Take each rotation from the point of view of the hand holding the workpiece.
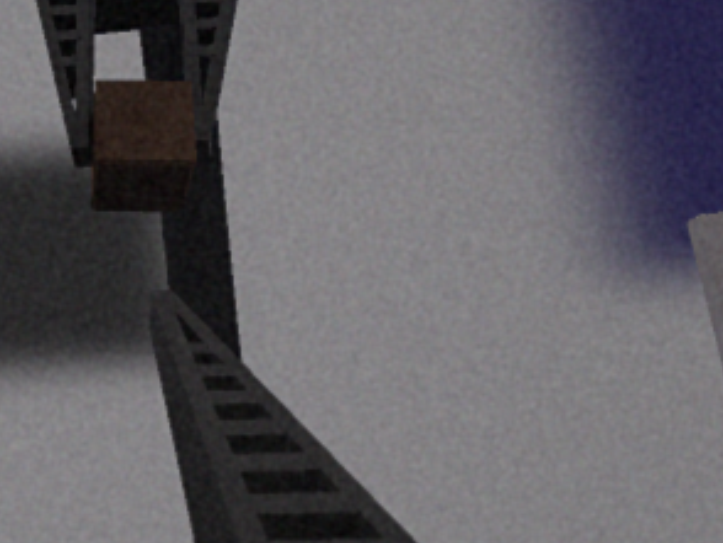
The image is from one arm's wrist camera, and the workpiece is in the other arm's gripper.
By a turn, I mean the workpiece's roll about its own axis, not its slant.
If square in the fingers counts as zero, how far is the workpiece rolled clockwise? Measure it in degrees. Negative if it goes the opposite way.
-8
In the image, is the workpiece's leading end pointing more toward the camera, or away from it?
Toward
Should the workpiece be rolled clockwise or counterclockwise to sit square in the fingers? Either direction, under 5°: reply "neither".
Clockwise
